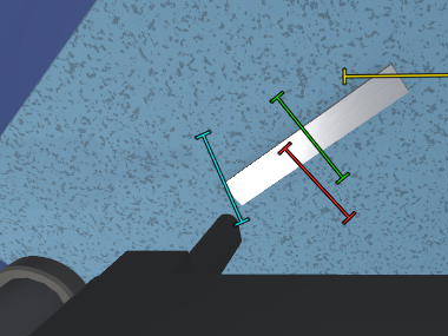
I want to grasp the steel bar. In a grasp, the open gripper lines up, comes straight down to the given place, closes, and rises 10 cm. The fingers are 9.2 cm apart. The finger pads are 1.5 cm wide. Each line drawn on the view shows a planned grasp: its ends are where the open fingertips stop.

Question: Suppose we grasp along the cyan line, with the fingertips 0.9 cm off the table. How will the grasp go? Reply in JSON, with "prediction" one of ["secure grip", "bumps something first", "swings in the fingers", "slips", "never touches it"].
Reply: {"prediction": "slips"}
